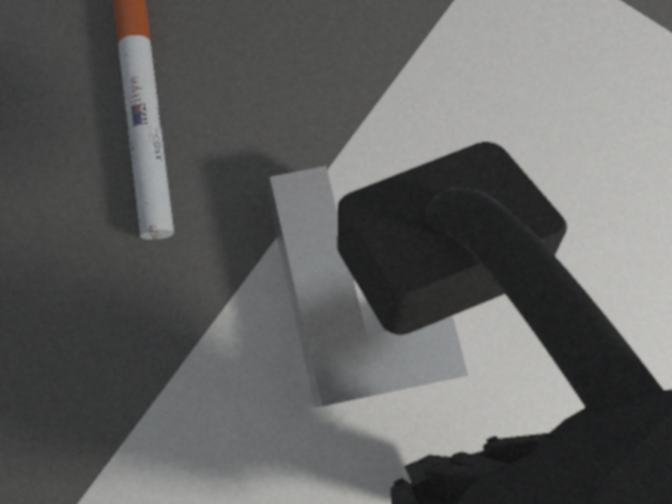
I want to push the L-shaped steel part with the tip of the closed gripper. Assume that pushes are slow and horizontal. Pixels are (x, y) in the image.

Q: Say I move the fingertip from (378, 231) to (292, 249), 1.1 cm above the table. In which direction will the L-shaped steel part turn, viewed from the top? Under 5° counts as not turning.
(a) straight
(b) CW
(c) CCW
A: c
